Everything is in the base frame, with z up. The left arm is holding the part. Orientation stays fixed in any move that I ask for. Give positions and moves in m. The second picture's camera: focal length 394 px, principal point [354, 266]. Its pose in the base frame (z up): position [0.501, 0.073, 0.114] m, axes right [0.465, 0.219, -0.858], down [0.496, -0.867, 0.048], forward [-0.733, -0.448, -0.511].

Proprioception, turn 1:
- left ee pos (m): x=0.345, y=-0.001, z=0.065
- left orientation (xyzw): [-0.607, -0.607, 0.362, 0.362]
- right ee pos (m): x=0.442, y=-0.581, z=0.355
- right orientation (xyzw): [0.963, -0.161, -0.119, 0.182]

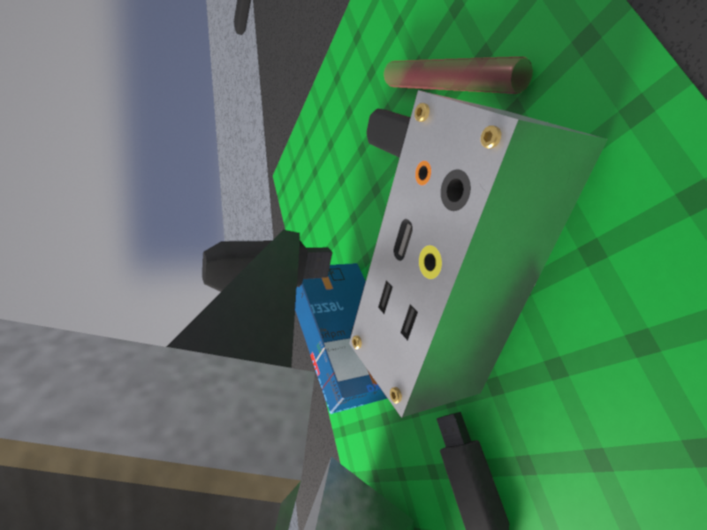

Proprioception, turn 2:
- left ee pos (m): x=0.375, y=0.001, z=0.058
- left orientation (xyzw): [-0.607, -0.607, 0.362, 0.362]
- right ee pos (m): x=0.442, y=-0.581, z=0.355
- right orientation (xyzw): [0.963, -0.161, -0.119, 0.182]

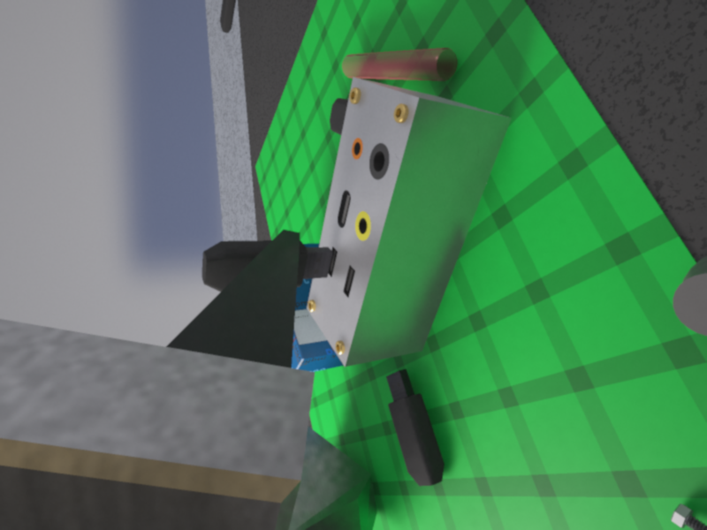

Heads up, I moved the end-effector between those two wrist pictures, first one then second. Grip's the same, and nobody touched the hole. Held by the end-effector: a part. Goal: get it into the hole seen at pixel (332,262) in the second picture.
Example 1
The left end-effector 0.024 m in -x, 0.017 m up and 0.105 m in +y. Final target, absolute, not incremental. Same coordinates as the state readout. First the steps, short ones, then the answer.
Now at x=0.375, y=0.001, z=0.058
Move by x=-0.024, y=0.105, z=0.017
x: 0.375 - 0.024 = 0.351
y: 0.001 + 0.105 = 0.106
z: 0.058 + 0.017 = 0.075
=> x=0.351, y=0.106, z=0.075
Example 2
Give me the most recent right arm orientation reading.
[0.963, -0.161, -0.119, 0.182]
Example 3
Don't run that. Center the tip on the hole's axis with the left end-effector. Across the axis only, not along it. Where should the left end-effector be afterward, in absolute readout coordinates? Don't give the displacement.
x=0.375, y=0.001, z=0.058
